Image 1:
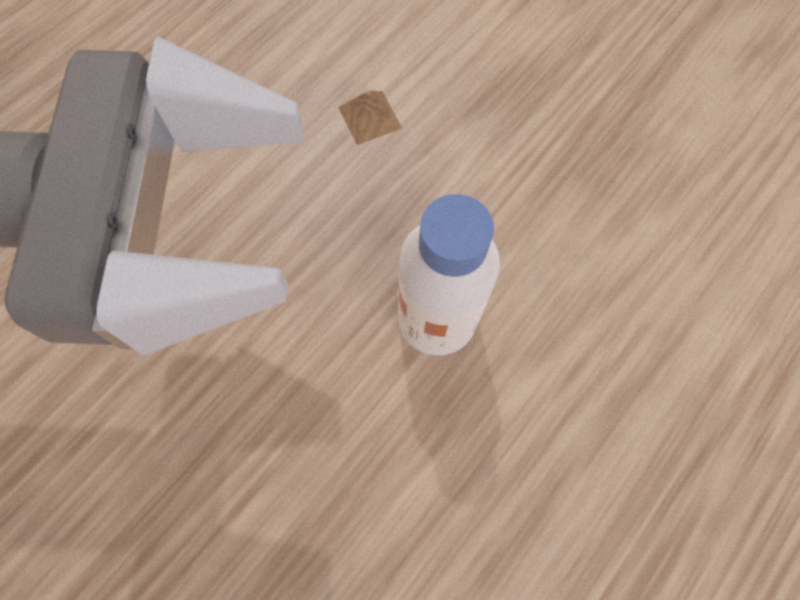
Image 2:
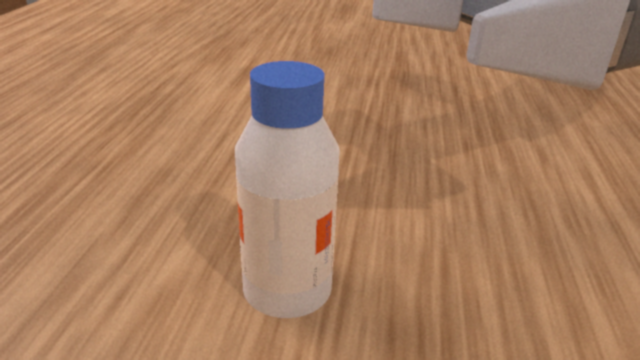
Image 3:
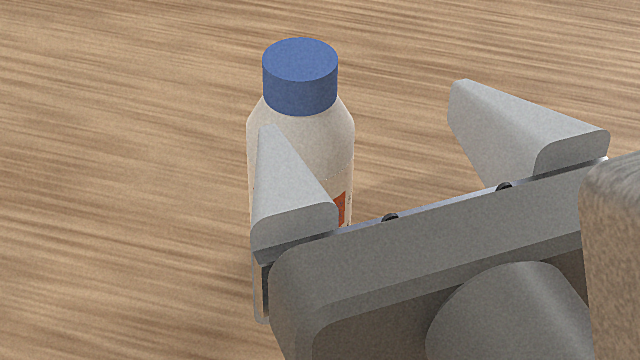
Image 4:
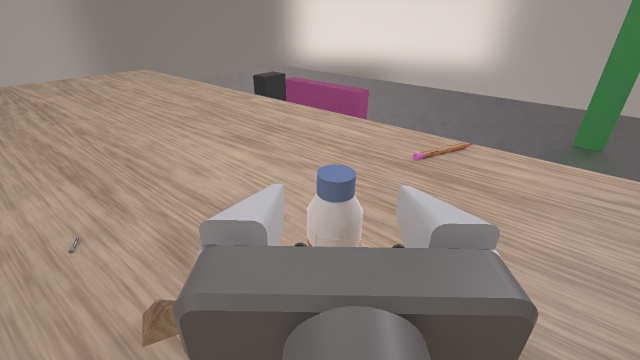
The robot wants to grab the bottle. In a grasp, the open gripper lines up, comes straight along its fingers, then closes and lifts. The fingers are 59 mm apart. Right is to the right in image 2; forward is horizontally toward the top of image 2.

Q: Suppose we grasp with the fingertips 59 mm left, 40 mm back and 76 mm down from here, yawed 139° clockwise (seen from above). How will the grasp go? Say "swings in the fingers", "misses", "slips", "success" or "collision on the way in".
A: slips
